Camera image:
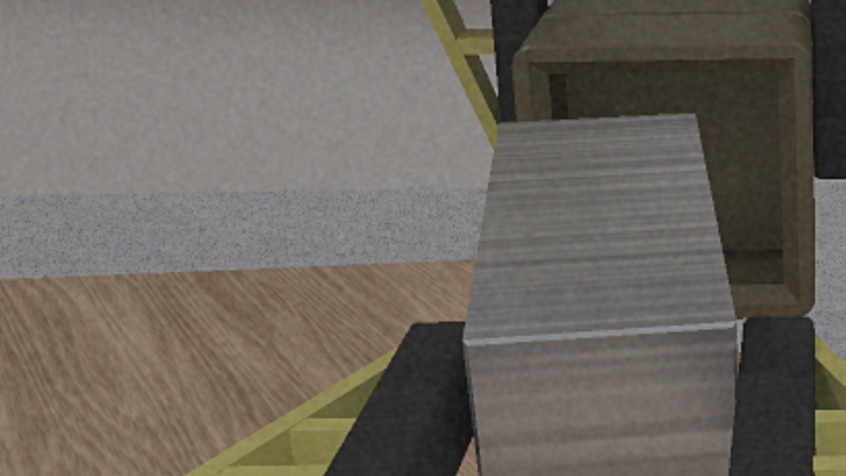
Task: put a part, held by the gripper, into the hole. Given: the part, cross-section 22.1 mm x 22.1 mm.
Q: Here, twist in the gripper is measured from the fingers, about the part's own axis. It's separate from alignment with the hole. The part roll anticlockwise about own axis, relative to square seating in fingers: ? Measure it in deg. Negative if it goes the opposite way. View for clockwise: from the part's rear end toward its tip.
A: 0
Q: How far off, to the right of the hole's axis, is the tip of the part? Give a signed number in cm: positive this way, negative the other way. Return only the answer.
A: -0.65
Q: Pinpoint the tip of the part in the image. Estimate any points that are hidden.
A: x=604, y=208
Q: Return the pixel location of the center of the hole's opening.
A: x=668, y=187
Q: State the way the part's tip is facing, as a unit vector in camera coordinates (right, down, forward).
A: [-0.14, -0.41, 0.90]
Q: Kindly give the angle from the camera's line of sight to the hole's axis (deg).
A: 19
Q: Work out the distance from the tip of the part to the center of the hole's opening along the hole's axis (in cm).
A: 1.24
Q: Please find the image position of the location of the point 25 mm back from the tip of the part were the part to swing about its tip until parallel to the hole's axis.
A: x=574, y=289
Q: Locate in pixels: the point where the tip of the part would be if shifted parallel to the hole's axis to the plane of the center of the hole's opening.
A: x=616, y=175
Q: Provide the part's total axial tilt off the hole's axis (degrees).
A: 7
